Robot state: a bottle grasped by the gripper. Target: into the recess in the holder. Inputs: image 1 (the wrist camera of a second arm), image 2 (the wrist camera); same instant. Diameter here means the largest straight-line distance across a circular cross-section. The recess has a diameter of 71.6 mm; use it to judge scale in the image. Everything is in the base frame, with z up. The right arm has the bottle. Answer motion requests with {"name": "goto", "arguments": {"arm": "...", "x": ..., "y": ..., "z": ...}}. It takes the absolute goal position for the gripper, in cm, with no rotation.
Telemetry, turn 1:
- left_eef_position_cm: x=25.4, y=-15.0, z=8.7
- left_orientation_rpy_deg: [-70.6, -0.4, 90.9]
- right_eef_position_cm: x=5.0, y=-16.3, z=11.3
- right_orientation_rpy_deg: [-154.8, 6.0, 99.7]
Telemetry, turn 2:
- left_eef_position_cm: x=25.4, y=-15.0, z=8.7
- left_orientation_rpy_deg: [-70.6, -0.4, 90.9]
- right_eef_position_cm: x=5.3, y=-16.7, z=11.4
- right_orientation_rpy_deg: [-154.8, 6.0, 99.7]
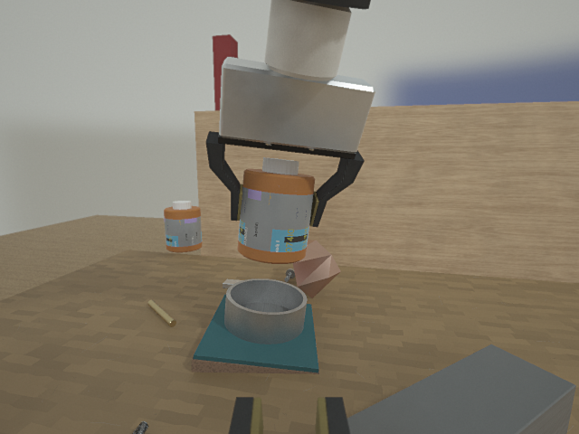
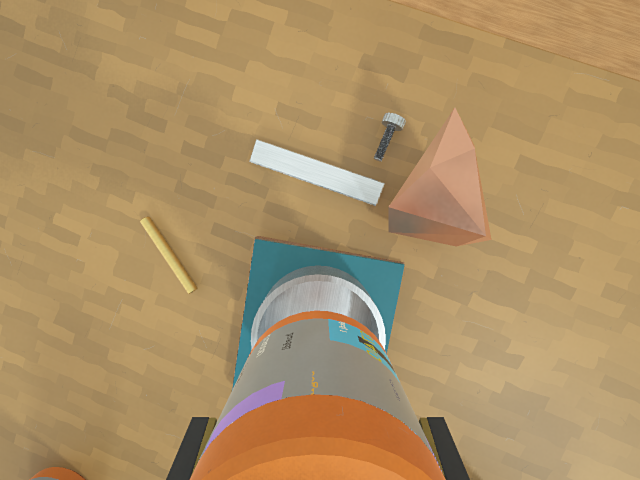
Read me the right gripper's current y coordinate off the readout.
-16.7 cm
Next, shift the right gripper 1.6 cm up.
{"name": "goto", "arguments": {"arm": "right", "x": 5.3, "y": -16.7, "z": 13.0}}
